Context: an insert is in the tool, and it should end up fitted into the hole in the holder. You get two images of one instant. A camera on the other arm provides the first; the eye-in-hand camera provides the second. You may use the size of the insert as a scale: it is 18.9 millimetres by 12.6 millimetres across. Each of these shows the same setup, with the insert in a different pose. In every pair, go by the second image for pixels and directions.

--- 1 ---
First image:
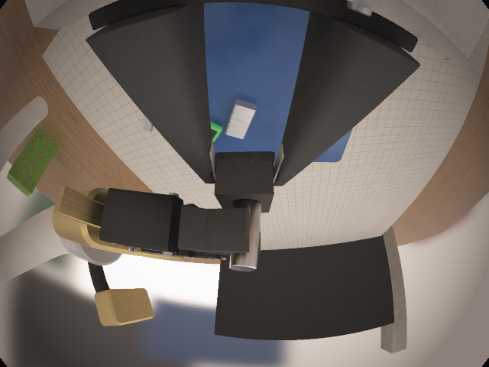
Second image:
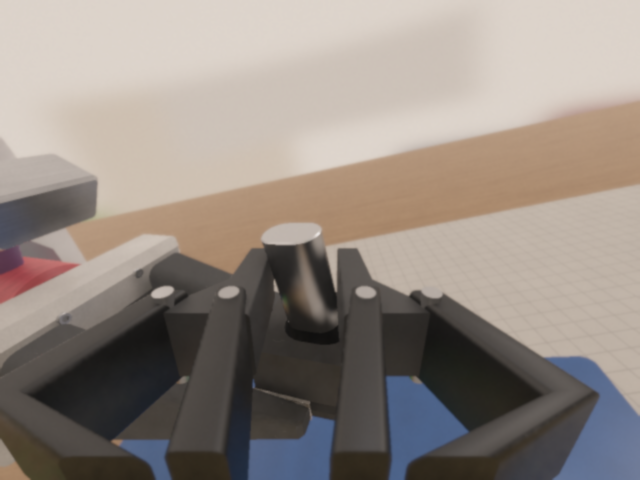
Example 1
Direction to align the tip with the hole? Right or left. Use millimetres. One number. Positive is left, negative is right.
0
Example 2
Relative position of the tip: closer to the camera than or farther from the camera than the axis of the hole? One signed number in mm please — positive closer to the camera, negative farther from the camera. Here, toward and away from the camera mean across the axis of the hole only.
-2
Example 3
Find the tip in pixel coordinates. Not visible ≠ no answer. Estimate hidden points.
[314, 318]
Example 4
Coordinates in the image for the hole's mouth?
[315, 326]

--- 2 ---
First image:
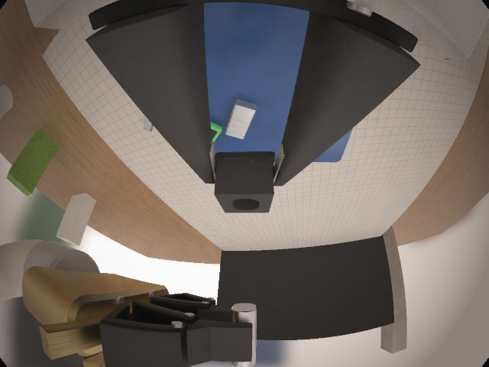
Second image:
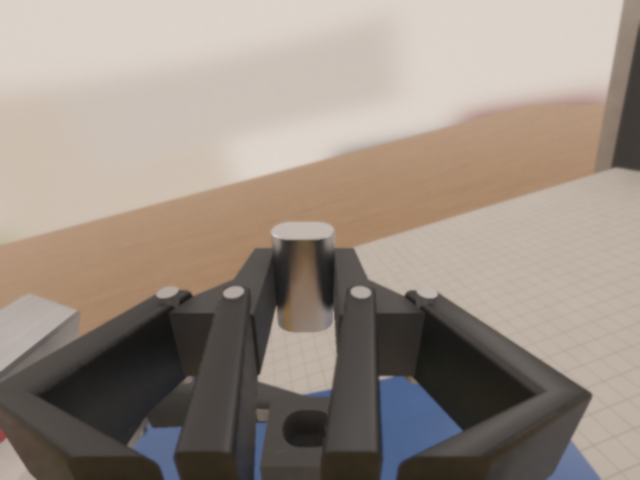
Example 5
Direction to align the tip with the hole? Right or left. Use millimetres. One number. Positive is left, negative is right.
0
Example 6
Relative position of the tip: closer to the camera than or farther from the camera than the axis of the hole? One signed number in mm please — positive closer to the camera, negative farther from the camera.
0
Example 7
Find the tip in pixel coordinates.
[305, 320]
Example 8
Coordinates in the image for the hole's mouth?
[308, 427]

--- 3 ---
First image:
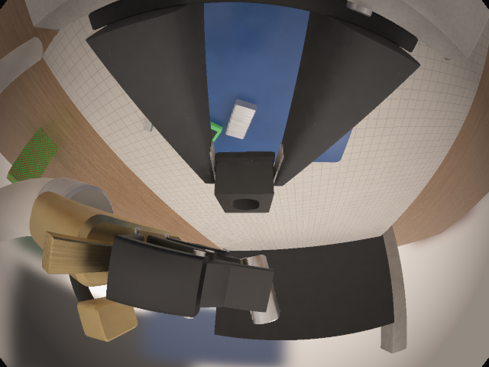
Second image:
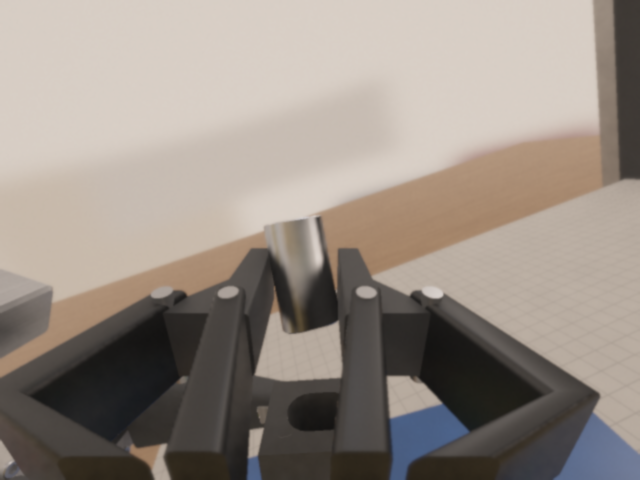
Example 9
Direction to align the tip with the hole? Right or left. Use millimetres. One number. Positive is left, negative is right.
0
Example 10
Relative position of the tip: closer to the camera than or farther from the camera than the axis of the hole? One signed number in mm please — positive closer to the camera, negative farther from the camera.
-4
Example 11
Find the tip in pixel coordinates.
[312, 324]
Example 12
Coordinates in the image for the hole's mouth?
[319, 410]

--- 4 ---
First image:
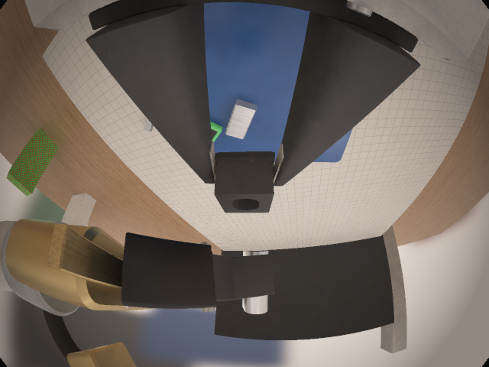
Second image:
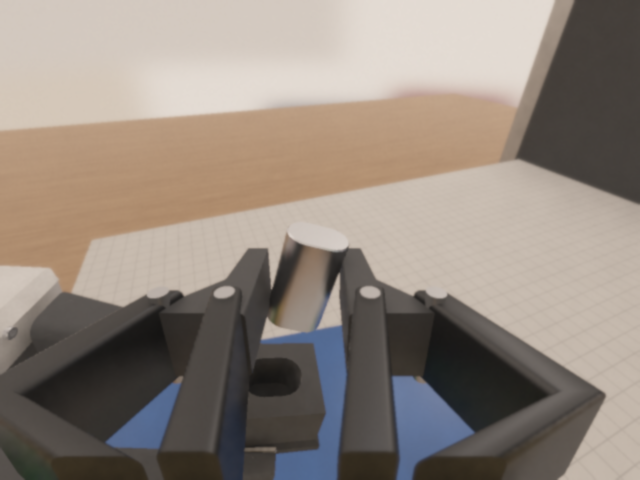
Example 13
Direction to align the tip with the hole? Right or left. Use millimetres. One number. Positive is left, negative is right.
+3
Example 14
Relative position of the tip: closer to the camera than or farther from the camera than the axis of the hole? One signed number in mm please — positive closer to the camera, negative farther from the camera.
-6
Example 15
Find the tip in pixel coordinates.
[293, 316]
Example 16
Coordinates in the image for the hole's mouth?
[273, 376]
